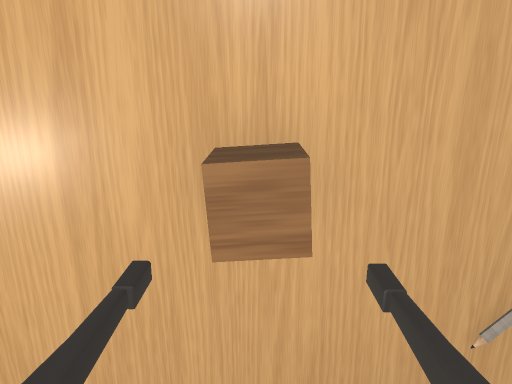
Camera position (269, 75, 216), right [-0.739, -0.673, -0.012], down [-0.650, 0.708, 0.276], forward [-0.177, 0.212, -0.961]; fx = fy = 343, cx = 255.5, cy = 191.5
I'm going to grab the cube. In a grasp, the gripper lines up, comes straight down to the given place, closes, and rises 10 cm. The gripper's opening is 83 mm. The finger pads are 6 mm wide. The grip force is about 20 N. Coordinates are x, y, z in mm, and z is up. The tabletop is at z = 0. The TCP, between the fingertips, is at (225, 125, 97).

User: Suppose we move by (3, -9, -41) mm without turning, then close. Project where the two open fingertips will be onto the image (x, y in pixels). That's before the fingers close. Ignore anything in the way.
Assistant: (182, 213) and (350, 215)

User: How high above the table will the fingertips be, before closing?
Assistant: 55 mm

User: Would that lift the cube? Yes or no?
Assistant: No
